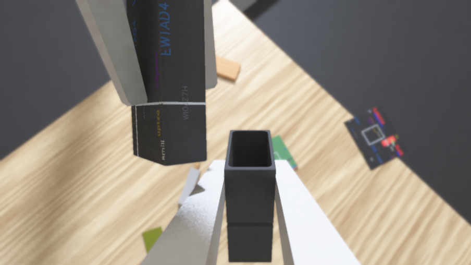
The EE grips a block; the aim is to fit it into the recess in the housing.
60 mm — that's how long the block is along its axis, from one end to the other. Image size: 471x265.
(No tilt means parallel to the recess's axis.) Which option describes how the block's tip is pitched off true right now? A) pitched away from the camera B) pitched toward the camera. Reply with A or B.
B
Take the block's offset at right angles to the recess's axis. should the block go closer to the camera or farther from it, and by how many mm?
farther from the camera, 14.7 mm
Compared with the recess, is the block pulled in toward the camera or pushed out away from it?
Pulled in
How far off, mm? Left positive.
31.5 mm
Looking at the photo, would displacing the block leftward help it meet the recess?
No
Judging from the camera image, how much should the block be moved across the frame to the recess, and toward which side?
31.5 mm toward the right
